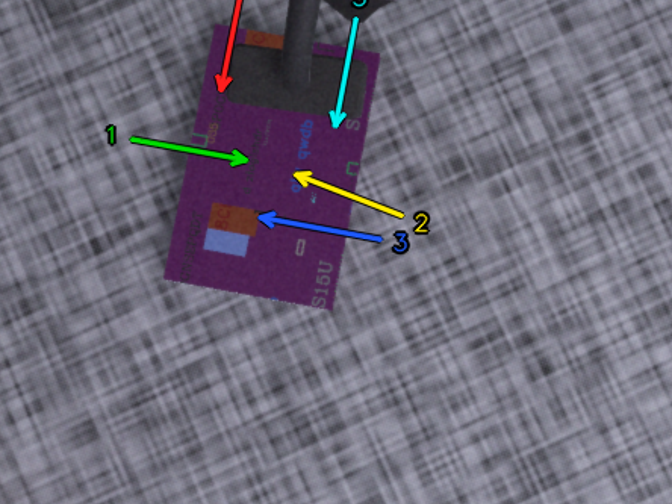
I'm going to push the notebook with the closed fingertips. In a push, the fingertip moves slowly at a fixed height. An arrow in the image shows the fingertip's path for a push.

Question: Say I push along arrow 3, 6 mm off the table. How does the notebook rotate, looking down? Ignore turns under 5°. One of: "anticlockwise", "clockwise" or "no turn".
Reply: clockwise
